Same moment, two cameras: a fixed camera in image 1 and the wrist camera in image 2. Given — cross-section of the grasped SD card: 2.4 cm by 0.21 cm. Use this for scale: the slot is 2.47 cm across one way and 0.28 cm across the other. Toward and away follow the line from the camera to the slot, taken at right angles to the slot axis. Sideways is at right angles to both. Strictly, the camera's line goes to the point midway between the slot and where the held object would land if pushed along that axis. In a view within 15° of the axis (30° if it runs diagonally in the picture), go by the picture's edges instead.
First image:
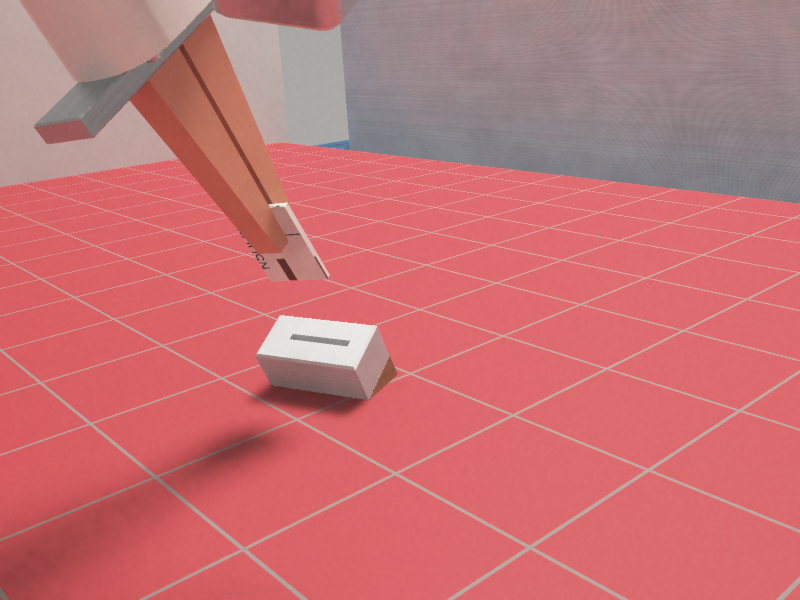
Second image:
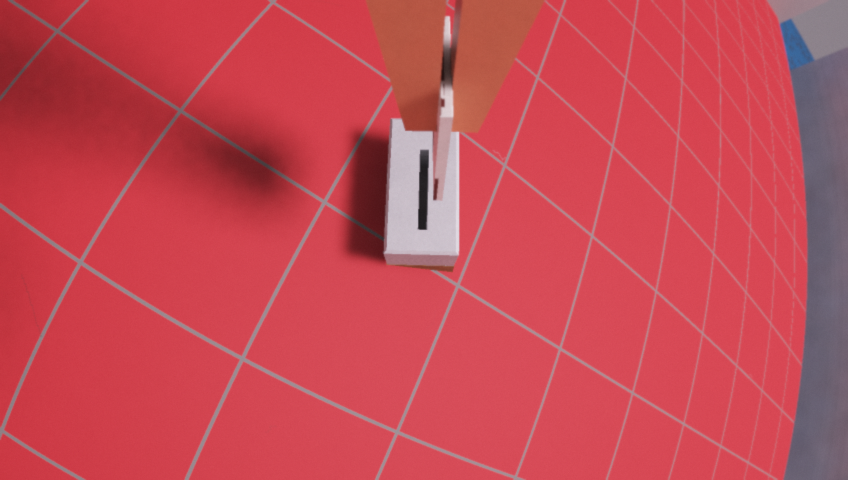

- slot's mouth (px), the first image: (319, 340)
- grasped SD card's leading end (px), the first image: (300, 278)
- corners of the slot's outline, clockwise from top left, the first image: (292, 333), (350, 340), (347, 346), (289, 339)
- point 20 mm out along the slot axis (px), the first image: (301, 302)
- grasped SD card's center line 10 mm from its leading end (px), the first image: (286, 257)
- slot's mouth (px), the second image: (423, 188)
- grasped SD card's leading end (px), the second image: (437, 154)
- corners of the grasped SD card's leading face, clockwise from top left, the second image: (432, 112), (441, 112), (442, 201), (432, 201)
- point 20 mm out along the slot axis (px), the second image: (425, 162)
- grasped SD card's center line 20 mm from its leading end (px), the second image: (441, 102)
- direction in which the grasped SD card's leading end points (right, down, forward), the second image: [-0.02, 0.34, 0.94]
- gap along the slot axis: 29.2 mm
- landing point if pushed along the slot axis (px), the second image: (432, 194)
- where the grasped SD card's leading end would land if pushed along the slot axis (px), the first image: (326, 335)
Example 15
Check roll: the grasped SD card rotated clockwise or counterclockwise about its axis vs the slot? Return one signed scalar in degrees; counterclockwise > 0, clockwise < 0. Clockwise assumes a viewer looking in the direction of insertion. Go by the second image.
+1
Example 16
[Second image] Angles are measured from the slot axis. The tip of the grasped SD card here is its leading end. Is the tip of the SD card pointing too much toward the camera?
Yes
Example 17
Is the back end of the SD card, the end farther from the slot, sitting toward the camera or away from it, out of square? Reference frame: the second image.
Away from it
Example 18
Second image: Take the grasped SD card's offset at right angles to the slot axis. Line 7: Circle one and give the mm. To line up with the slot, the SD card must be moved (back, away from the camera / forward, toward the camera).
Back, away from the camera, 1.5 mm
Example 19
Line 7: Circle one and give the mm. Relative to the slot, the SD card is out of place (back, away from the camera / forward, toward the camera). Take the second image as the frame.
Forward, toward the camera, 1.5 mm
